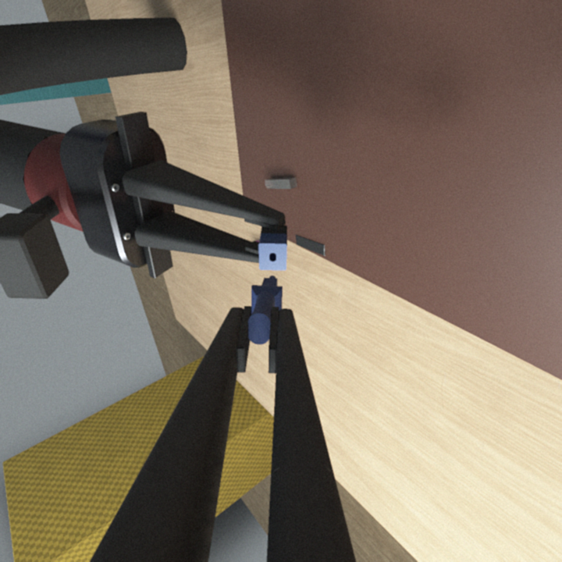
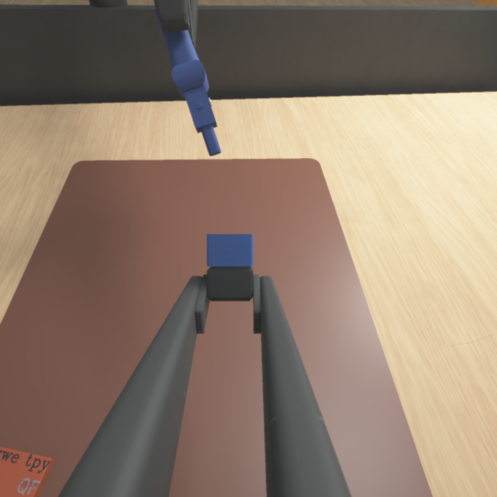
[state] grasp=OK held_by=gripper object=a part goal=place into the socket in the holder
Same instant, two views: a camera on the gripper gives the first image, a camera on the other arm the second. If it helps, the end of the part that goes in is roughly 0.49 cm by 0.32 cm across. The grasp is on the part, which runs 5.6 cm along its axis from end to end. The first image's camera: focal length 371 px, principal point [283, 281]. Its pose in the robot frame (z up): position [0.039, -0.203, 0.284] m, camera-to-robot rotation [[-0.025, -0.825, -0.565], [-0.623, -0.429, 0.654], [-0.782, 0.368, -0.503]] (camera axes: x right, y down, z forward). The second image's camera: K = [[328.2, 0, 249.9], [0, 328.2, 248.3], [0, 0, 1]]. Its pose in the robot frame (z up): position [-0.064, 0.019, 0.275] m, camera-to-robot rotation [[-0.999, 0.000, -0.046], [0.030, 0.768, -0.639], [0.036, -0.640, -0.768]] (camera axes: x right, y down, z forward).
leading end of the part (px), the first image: [272, 280]
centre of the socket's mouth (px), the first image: [272, 257]
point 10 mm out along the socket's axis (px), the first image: [272, 267]
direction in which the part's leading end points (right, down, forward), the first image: [0.05, -0.28, 0.96]
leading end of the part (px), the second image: [215, 154]
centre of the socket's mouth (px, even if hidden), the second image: [231, 234]
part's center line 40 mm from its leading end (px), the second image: [181, 51]
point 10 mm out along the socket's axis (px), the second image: [231, 208]
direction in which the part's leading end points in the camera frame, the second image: [0.31, 0.95, 0.03]
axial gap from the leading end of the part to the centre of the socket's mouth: 30.7 mm
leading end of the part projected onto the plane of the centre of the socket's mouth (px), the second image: [215, 235]
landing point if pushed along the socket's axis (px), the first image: [274, 247]
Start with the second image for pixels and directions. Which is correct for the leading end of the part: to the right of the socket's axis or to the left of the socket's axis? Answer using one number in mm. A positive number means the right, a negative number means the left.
-5.9
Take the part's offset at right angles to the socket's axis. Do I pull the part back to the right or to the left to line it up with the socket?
right
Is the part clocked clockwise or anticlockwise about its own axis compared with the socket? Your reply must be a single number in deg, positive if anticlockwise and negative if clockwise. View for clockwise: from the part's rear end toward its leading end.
0
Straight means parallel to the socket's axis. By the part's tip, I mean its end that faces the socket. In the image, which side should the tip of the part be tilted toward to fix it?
Left
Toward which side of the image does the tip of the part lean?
Right
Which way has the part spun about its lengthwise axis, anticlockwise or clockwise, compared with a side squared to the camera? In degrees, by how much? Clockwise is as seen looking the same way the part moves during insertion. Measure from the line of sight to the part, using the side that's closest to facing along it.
Hard to tell from this view: probably between 7° clockwise and 30° anticlockwise. A closer look or another angle would help.
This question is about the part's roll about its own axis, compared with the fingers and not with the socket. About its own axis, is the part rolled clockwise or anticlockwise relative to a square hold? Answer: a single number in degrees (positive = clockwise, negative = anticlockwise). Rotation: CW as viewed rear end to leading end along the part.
0
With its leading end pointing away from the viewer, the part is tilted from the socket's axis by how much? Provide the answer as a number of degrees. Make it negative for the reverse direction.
+1
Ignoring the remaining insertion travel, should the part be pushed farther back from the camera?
No.
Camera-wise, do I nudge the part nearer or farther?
nearer
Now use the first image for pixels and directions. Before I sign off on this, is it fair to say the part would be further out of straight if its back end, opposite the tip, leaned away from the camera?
No
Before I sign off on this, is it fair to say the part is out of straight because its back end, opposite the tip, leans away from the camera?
No
